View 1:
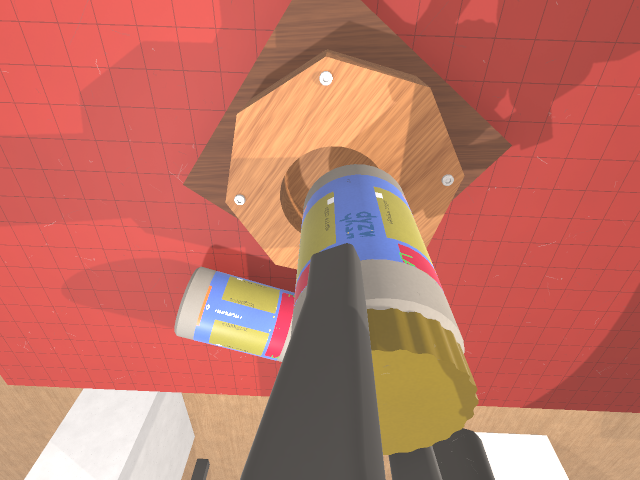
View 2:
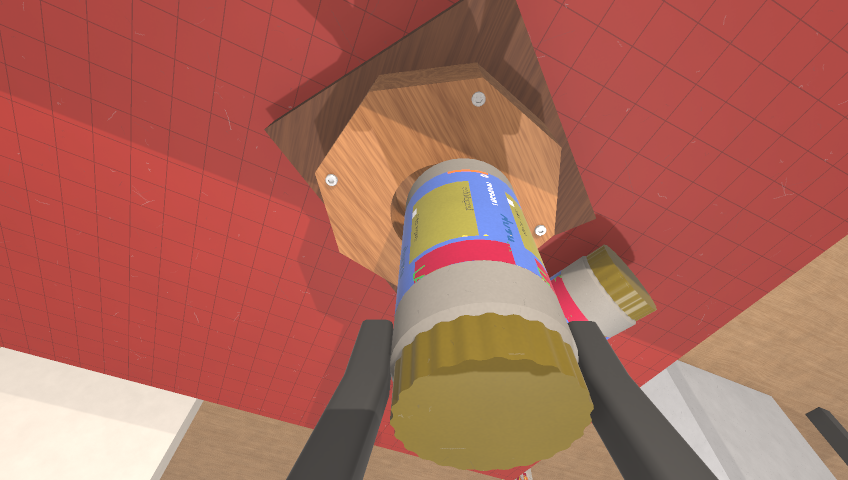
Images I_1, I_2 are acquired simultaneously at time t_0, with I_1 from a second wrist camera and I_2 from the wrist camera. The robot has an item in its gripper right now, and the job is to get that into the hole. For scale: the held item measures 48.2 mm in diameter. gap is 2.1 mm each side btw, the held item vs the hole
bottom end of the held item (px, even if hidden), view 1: (354, 210)
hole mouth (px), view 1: (333, 198)
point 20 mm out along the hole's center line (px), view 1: (333, 218)
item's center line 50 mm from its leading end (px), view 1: (363, 279)
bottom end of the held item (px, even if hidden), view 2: (460, 207)
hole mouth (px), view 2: (445, 215)
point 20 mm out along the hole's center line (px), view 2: (446, 239)
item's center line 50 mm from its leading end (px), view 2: (470, 281)
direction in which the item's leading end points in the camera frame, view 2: [0.01, -0.56, 0.83]
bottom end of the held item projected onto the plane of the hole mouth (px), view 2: (459, 199)
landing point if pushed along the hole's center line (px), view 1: (353, 203)

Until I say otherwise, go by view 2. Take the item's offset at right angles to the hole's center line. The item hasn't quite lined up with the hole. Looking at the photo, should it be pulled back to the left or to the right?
It should be pulled back to the left.

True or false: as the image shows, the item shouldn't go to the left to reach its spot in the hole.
False

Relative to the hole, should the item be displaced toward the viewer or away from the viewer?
Away from the viewer

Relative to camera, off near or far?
Near

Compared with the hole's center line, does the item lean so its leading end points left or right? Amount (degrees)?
left, 1°

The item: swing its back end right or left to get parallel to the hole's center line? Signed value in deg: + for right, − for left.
-1

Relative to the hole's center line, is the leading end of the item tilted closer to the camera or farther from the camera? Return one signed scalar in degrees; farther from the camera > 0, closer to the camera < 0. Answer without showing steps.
0

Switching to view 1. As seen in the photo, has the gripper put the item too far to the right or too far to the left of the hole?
It has put it too far to the right.

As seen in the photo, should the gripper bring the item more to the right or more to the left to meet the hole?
It should bring it more to the left.
